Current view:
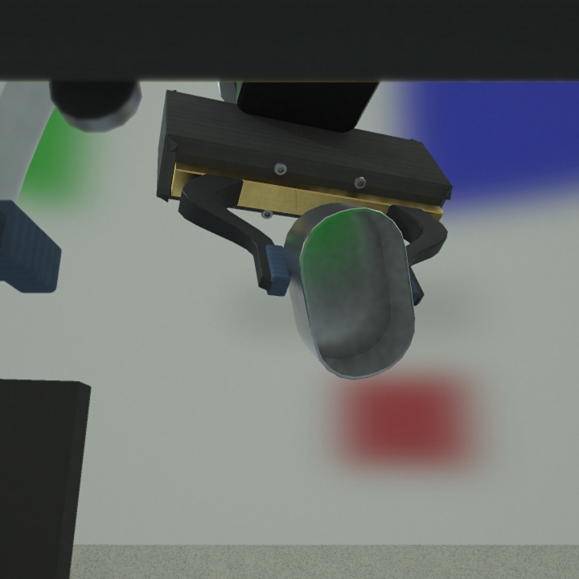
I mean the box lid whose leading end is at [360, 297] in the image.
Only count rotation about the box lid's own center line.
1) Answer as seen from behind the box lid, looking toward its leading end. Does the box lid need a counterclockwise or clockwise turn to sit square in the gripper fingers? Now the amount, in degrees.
counterclockwise, 21°
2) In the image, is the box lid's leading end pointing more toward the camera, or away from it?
toward
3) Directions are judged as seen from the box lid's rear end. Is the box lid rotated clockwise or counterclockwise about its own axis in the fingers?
clockwise
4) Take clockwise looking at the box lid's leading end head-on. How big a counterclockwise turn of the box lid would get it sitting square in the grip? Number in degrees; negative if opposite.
-21
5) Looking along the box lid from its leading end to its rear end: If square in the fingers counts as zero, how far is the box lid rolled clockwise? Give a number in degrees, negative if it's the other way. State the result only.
-21
